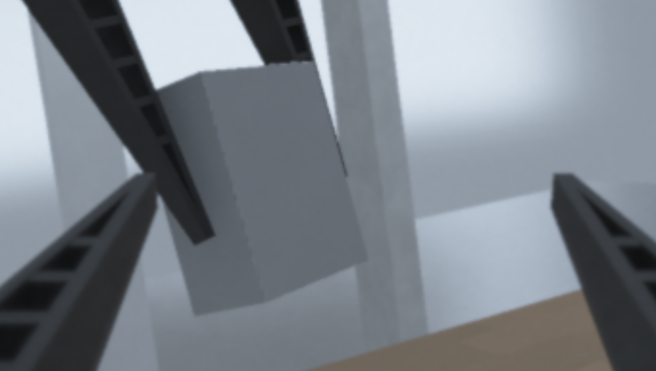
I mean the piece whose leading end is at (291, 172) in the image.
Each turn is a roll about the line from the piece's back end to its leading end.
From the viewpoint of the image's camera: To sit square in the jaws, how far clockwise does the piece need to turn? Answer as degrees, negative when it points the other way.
-6

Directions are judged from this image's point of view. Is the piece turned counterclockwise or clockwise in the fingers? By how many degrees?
6° clockwise

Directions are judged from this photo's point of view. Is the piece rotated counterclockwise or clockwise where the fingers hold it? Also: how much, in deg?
6° clockwise
